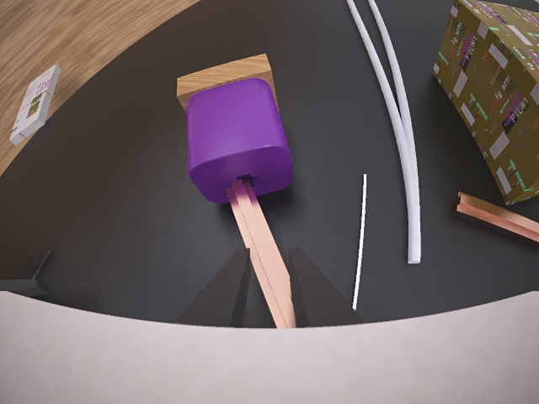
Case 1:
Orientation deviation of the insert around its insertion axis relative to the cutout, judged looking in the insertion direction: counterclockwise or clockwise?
clockwise

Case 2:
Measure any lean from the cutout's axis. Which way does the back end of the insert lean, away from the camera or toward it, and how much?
Toward the camera, 6 degrees.

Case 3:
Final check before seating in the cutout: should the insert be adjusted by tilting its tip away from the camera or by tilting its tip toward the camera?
It should be adjusted by tilting its tip 6° toward the camera.

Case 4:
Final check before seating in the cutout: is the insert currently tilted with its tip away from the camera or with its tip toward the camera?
It is tilted with its tip 6° away from the camera.

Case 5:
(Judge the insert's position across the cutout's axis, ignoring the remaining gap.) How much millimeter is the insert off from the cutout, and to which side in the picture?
5 mm to the left

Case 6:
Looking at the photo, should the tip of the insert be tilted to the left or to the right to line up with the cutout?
To the right.

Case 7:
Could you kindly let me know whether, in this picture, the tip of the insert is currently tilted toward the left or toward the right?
The tip is tilted toward the left.

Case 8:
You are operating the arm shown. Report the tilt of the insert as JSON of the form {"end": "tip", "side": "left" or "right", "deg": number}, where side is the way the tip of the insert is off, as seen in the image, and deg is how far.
{"end": "tip", "side": "left", "deg": 10}
